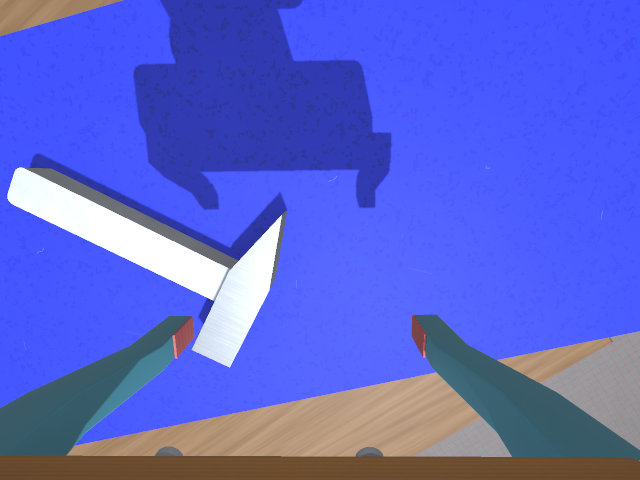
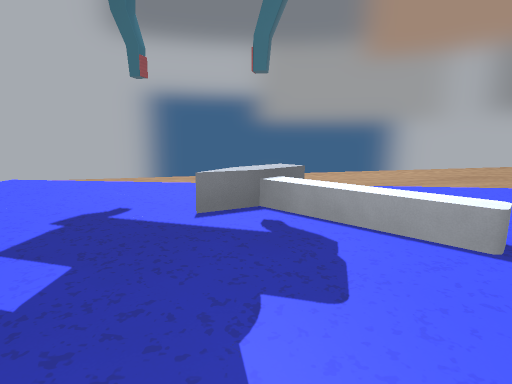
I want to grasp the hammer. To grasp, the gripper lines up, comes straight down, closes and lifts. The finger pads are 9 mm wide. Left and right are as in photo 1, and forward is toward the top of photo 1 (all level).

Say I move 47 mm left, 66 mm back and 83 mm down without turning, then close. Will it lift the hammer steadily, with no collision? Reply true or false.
false

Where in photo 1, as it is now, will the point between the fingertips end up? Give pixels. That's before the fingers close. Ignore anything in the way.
(244, 358)
